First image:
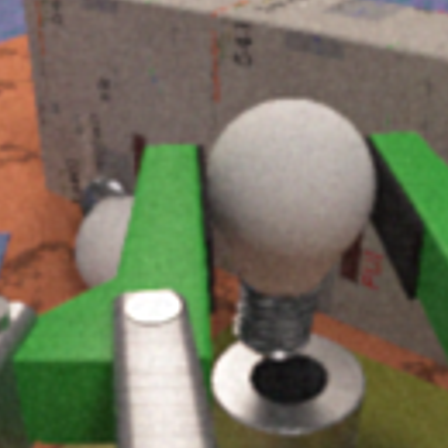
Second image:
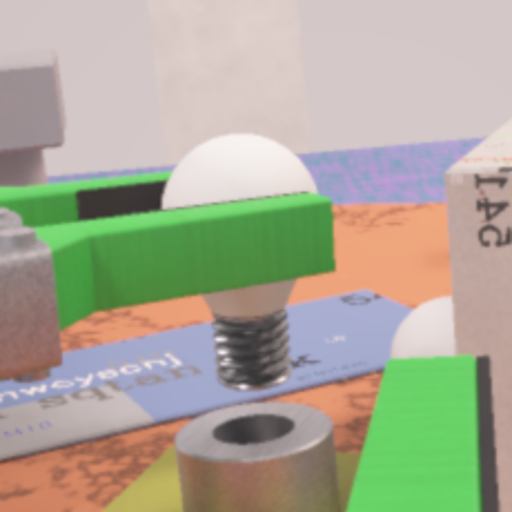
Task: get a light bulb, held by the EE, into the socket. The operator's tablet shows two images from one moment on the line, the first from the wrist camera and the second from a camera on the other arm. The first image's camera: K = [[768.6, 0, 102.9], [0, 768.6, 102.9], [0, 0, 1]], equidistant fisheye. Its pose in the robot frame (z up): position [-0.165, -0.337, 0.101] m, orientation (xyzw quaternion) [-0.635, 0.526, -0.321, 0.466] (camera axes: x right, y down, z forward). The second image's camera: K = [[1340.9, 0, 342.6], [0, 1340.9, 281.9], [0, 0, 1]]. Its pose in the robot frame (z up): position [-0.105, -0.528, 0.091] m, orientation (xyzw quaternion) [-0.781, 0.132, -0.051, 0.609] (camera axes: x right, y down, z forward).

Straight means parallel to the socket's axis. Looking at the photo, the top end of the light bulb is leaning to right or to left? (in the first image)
right

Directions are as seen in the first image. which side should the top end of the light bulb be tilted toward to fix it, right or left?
left

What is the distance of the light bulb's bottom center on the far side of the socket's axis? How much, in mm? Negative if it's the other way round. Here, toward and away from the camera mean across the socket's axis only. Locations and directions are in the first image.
1

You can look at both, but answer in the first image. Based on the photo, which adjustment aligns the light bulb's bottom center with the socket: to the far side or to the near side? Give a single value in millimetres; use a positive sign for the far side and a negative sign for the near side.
-1
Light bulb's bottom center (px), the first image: [273, 335]
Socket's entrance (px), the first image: [288, 377]
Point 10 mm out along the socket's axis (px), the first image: [292, 328]
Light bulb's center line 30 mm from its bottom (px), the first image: [292, 160]
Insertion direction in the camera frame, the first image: [0.08, 0.93, 0.36]
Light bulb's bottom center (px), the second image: [254, 377]
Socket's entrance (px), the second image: [253, 428]
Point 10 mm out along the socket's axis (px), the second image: [247, 367]
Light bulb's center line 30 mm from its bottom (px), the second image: [239, 189]
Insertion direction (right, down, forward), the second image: [0.08, 0.96, 0.25]
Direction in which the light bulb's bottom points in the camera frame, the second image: [0.05, 0.95, 0.31]
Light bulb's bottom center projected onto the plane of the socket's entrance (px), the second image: [259, 421]
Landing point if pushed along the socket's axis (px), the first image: [271, 370]
